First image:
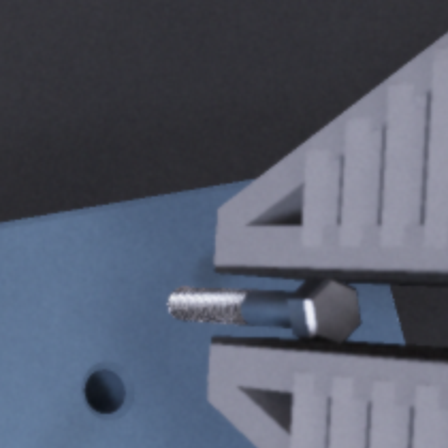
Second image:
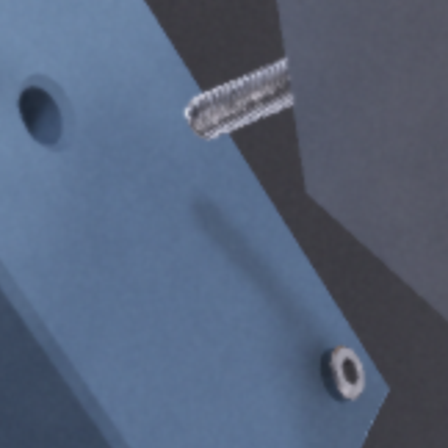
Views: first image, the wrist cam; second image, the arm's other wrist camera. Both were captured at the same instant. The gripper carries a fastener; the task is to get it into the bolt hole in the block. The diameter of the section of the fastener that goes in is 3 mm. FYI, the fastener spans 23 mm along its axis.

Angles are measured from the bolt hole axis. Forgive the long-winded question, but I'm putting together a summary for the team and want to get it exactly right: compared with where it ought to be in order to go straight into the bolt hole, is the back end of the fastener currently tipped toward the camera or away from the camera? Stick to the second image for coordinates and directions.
Toward
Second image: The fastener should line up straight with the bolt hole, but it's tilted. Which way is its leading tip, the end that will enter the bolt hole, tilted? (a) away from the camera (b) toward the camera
a
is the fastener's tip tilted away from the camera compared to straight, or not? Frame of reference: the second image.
yes
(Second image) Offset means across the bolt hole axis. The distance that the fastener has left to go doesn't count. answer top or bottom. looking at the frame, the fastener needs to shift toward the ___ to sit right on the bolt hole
top
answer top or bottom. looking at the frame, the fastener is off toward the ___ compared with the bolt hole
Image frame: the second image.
bottom
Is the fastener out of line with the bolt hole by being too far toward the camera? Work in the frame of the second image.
No
